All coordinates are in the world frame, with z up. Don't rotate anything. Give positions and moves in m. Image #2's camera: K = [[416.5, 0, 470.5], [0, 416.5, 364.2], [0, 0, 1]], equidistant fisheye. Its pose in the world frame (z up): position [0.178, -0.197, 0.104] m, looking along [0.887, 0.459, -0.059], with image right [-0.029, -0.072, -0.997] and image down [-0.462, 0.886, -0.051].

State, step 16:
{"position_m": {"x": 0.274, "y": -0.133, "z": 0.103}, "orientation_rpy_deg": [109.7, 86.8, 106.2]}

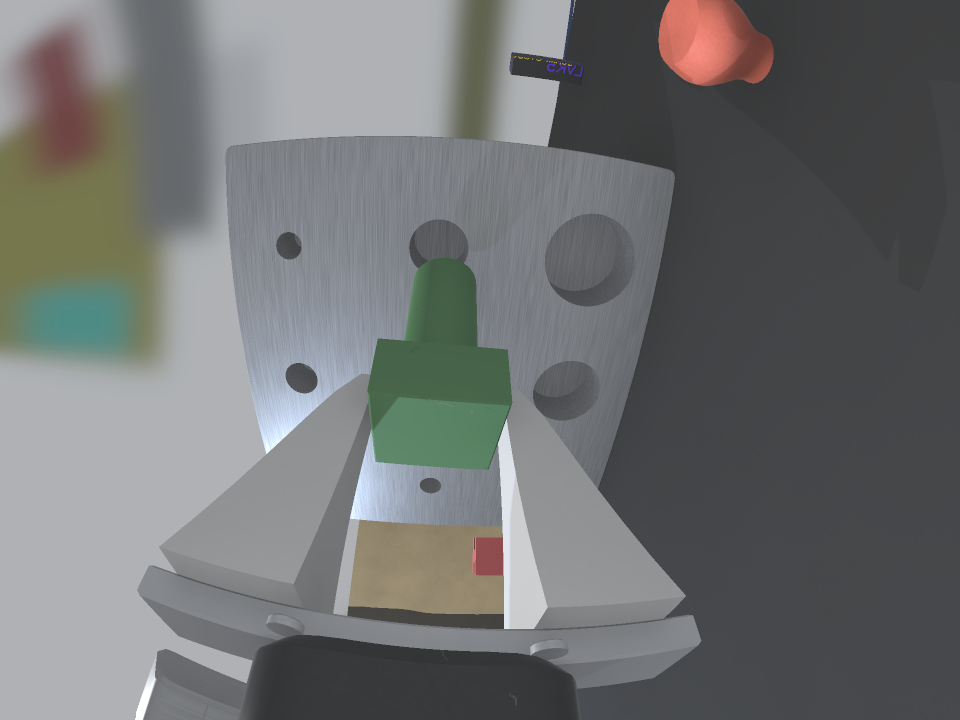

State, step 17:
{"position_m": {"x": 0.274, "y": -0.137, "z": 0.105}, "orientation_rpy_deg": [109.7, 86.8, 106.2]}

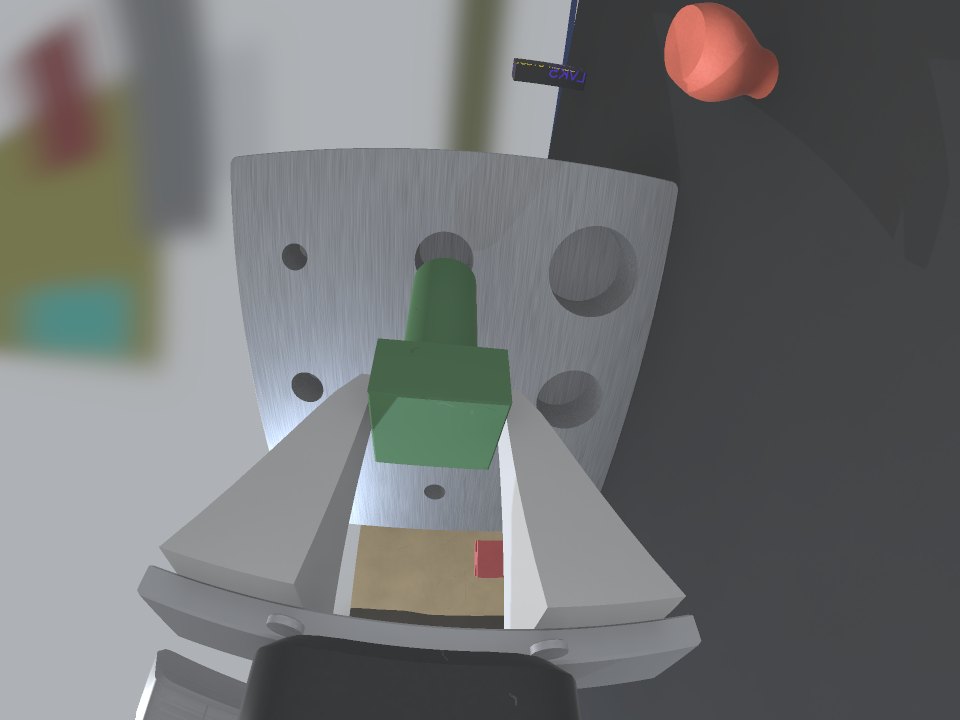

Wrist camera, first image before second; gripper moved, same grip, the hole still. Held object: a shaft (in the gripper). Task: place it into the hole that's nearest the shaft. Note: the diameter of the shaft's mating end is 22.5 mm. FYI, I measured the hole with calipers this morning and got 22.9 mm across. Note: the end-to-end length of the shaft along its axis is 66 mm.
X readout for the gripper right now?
0.274 m

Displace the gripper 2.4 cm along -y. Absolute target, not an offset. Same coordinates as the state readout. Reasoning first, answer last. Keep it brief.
Now at {"x": 0.274, "y": -0.137, "z": 0.105}
Move by {"x": 0.000, "y": -0.024, "z": 0.000}
x: 0.274 + 0.000 = 0.274
y: -0.137 - 0.024 = -0.161
z: 0.105 + 0.000 = 0.105
Answer: {"x": 0.274, "y": -0.161, "z": 0.105}

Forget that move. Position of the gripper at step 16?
{"x": 0.274, "y": -0.133, "z": 0.103}

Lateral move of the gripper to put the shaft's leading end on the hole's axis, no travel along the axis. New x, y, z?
{"x": 0.274, "y": -0.141, "z": 0.106}
